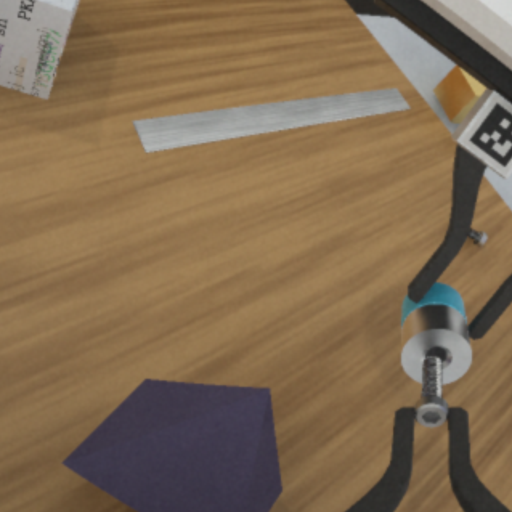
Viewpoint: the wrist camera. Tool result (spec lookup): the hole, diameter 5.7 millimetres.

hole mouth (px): (436, 358)
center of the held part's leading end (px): (432, 362)
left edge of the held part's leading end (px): (422, 363)
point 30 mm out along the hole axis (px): (442, 435)
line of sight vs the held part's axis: 39.3°
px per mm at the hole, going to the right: 3.9
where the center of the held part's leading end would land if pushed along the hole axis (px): (431, 355)
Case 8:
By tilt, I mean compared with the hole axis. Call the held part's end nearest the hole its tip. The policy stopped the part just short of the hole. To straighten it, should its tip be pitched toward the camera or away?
Its tip should be pitched away from the camera.
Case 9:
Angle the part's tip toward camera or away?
away
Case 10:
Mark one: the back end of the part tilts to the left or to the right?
left
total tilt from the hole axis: 4.2°
